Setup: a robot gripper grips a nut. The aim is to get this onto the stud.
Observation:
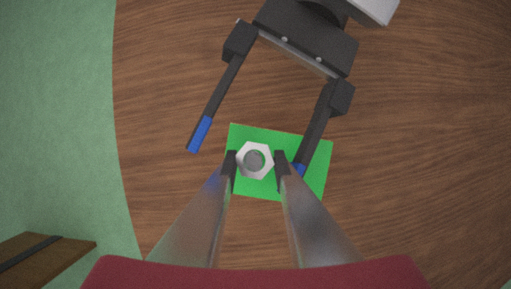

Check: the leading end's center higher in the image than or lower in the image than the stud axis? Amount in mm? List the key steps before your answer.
Leading end at (256, 159), stud at (253, 162)
Gap along the axis ≈ 7.7 mm
Pushed straight on, it lands at (256, 158)
Its miss has a component of 4.1 px up in the image
Scale that way ≈ 1.22 px/mm
Offset = 4.1 / 1.22 = 3.4 mm
So: Higher, 3.4 mm

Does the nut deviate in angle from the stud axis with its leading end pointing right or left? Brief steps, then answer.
Leading end at (256, 159)
10 mm back along its center line: (254, 160)
If it were straight, that would be at (256, 161)
The difference has a component of 1.8 px left
At about 1.36 px/mm, that's 1.8 / 1.36 = 1.3 mm
Its tail end leans asin(1.3 / 10) = 7° that way, so its leading end points right
So: Right

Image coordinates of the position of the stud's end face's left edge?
(244, 162)

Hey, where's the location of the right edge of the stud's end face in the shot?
(262, 162)

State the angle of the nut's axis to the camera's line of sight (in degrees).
8°

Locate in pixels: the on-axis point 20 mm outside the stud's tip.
(252, 166)

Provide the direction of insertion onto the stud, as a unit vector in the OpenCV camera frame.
[0.00, -0.06, 1.00]

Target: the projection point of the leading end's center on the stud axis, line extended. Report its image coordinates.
(253, 164)
